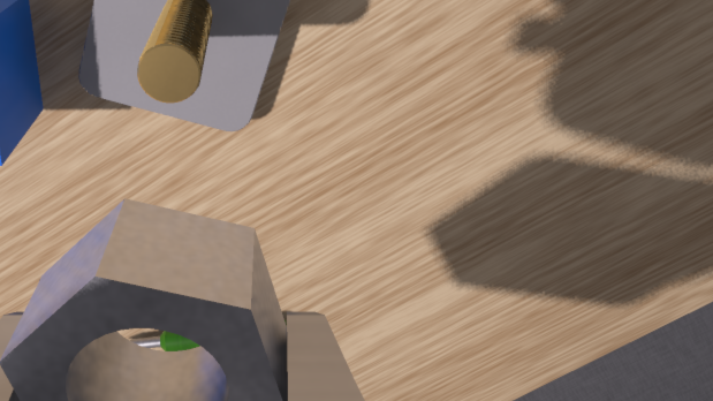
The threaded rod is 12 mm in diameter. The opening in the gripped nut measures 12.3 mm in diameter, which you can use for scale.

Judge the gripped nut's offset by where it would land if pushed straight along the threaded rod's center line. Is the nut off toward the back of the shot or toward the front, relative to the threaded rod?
Toward the front

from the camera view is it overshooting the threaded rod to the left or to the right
to the right
